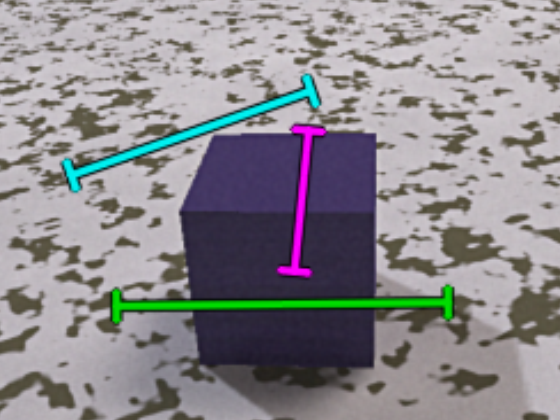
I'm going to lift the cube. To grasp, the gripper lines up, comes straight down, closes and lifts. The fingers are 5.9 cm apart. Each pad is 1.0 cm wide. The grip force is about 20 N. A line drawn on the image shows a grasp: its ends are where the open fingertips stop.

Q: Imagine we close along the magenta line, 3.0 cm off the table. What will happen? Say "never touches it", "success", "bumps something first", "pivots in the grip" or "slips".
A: success
